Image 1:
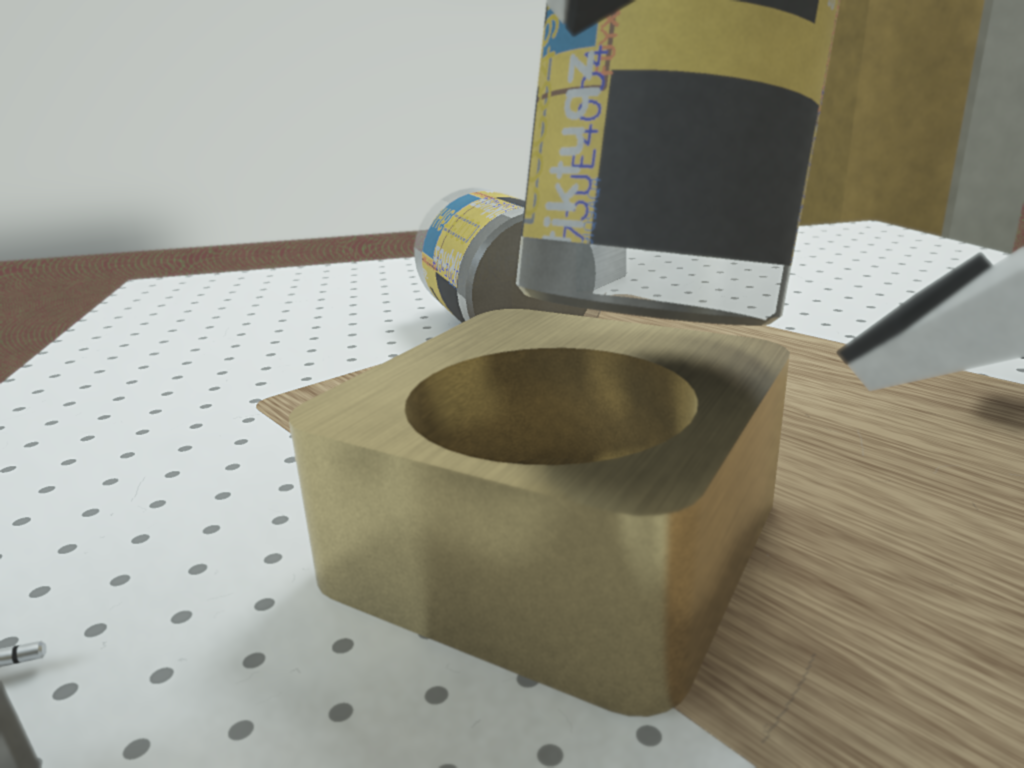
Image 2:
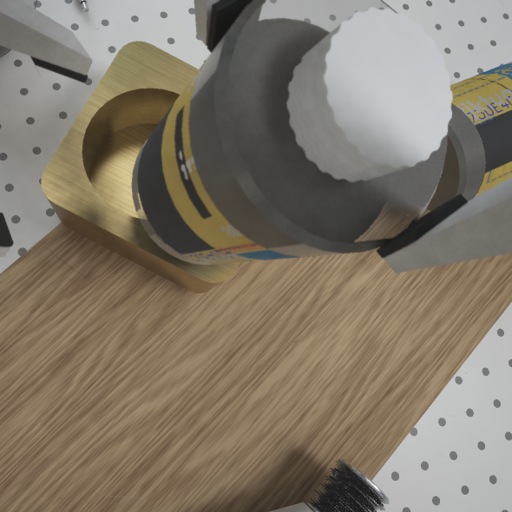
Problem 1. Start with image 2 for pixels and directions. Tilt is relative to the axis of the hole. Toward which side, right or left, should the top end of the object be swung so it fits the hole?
left
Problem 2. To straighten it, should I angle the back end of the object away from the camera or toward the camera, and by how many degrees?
Away from the camera, 5 degrees
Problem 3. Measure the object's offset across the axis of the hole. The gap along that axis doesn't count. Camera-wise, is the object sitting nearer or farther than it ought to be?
nearer
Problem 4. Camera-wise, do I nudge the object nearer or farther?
farther
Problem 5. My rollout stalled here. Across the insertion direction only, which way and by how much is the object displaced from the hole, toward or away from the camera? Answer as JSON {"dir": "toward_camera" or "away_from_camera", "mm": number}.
{"dir": "toward_camera", "mm": 16.5}
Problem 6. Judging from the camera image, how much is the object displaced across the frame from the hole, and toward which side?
25.1 mm toward the right
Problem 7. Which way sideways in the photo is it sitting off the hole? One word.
right
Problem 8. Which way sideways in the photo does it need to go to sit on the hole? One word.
left
